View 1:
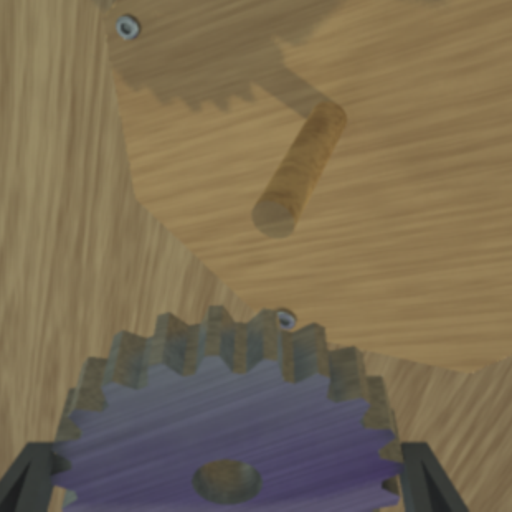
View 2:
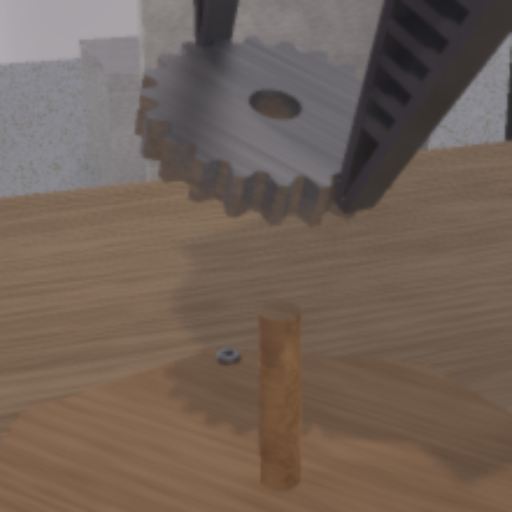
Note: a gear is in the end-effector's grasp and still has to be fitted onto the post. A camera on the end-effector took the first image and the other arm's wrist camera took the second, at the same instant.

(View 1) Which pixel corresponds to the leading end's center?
[229, 427]
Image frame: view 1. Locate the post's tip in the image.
[272, 220]
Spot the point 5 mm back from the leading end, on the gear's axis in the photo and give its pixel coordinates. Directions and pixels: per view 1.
[228, 461]
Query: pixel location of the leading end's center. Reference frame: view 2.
[267, 142]
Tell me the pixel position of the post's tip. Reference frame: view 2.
[279, 310]
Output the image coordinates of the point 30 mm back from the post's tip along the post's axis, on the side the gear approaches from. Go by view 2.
[278, 163]
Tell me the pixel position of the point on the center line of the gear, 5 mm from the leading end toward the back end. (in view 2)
[272, 118]
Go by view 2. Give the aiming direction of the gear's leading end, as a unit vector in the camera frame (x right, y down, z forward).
[-0.19, 0.78, 0.60]
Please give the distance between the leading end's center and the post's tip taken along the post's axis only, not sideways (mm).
37.0
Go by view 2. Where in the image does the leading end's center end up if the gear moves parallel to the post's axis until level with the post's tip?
[269, 332]
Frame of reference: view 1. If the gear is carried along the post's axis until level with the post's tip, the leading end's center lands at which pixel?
[307, 256]
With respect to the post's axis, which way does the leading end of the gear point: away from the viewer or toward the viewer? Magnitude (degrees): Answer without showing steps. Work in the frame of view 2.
17 deg away
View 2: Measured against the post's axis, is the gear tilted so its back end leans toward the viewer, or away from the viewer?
Toward
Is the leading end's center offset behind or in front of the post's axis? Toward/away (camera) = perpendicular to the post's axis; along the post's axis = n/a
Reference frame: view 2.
In front
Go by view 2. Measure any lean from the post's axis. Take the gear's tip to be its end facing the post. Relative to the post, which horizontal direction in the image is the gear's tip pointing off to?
Left
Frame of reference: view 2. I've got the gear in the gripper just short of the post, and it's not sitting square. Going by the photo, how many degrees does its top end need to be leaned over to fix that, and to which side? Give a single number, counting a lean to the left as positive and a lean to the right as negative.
11°
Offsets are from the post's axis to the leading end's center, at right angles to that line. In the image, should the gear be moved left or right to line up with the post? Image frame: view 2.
Right
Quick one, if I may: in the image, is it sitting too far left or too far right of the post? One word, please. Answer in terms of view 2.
left
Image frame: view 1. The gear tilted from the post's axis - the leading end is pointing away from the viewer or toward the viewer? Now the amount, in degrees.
8 deg away
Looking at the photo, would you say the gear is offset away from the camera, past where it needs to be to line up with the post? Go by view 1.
Yes
